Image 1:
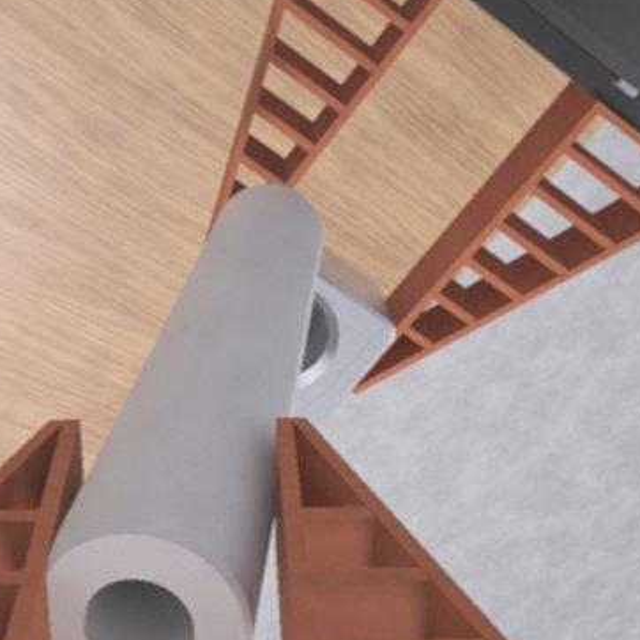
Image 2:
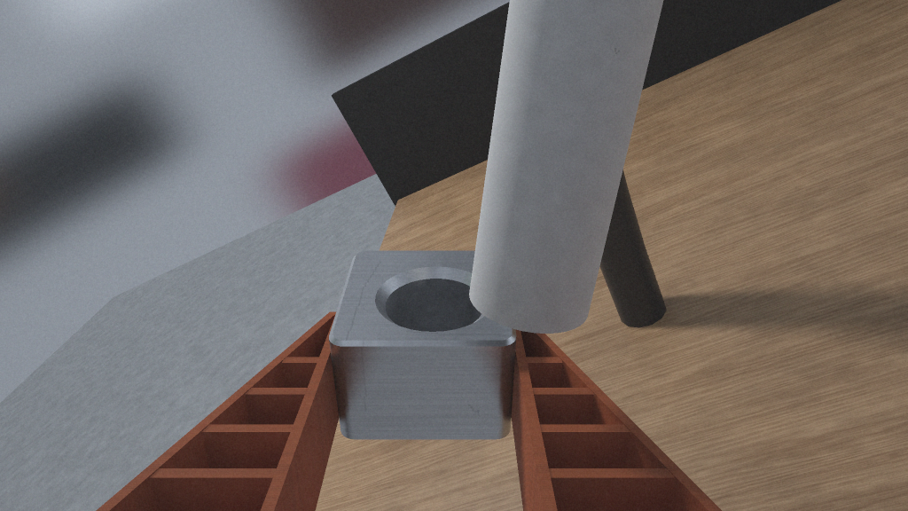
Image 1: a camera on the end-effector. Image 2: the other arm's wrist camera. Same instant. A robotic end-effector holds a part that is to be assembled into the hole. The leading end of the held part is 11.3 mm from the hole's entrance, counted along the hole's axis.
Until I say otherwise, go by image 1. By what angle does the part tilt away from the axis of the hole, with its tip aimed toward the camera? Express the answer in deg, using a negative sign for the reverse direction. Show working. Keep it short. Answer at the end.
Tip at (269, 236)
50 mm back along its center line: (238, 328)
If it were straight, that would be at (281, 331)
The difference has a component of 7.6 px toward the camera
At about 6.11 px/mm, that's 7.6 / 6.11 = 1.2 mm
Its back end leans asin(1.2 / 50) = 1° that way, so its tip points away from the camera
Answer: -1
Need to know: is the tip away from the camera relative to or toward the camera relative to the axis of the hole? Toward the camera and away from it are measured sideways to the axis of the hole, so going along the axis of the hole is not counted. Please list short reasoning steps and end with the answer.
Image 1: tip at (269, 236), hole at (279, 336)
Image 2: tip at (528, 300), hole at (434, 296)
Let g be the gap along the axis, d the offset away from image 1's camera, and s the offset to the right in image 1
s ≈ 0.4 mm
In image 1 it looks -19.4 mm out along the axis: 0.37 g + 0.93 d = -19.4
In image 2 it looks -1.1 mm out along the axis: 0.84 g + 0.41 d - 0.36 s = -1.1
Solving: g = 11.2 mm, d = -25.3 mm
Answer: toward
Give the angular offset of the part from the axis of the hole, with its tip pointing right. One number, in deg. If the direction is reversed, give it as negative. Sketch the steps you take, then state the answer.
Tip at (269, 236)
50 mm back along its center line: (238, 328)
If it were straight, that would be at (281, 331)
The difference has a component of 41.8 px left
At about 6.56 px/mm, that's 41.8 / 6.56 = 6.4 mm
Its back end leans asin(6.4 / 50) = 7° that way, so its tip points right
Answer: 7
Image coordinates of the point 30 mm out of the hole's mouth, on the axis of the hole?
(286, 396)
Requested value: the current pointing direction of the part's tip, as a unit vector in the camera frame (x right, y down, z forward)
[0.13, -0.34, 0.93]
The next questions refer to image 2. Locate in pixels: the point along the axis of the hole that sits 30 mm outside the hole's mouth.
(432, 161)
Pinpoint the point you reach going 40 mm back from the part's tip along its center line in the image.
(573, 62)
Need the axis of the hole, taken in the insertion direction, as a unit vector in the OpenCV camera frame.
[0.00, 0.87, 0.49]
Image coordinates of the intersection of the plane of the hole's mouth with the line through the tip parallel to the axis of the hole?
(524, 352)
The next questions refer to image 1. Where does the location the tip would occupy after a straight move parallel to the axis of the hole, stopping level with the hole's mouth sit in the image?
(267, 220)
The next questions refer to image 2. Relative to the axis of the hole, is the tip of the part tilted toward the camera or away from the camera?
toward
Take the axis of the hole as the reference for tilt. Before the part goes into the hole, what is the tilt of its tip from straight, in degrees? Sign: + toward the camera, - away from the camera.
+4°
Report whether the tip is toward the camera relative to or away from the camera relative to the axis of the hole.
toward
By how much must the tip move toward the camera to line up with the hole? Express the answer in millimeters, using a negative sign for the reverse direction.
-18.0
